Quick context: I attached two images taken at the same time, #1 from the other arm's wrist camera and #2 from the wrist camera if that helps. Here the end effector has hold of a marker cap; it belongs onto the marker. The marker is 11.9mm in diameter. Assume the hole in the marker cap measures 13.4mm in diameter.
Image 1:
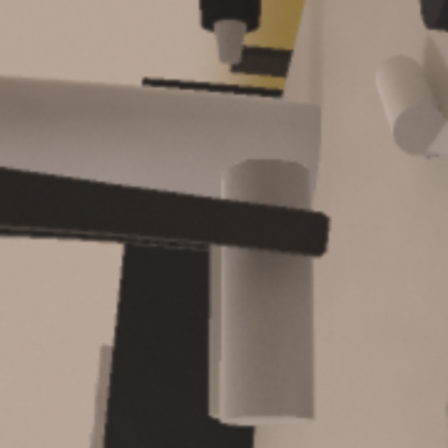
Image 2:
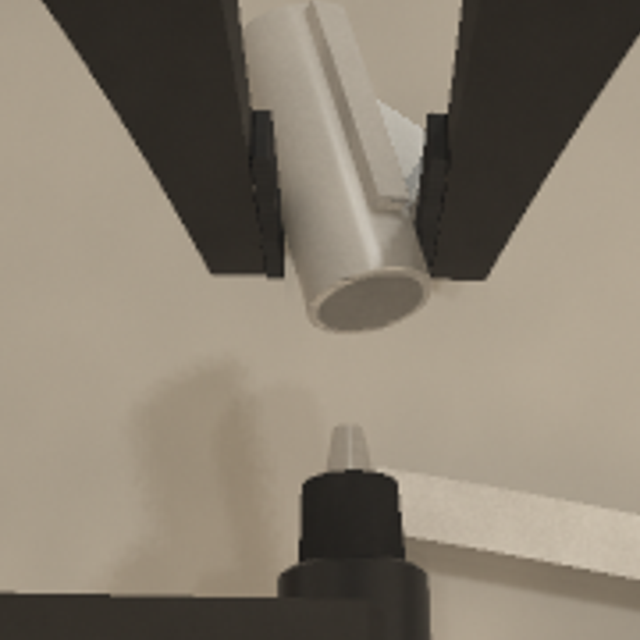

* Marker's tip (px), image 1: (229,61)
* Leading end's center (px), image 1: (266,174)
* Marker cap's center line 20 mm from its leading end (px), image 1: (267,282)
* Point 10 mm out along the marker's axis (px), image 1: (228,115)
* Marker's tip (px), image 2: (347,430)
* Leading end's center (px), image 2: (371,303)
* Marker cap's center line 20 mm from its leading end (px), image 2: (332,175)
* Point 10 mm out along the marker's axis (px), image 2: (345,350)
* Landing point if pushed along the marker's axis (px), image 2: (377,451)
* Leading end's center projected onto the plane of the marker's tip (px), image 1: (267,67)
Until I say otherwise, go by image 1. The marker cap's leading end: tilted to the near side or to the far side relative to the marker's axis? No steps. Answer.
Far side
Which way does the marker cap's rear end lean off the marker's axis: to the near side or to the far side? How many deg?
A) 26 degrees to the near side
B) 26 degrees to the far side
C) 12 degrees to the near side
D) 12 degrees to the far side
C
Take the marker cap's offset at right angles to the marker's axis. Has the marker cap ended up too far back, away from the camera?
Yes
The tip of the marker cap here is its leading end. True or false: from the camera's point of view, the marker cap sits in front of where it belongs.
False
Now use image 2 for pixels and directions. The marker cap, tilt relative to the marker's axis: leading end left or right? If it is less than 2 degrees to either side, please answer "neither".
Right
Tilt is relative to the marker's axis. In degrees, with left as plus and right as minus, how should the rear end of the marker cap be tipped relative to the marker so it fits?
-12°
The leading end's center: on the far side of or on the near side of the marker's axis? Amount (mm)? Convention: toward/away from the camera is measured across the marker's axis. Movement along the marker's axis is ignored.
7.0 mm to the far side
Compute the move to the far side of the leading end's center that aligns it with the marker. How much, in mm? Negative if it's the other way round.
-7.0
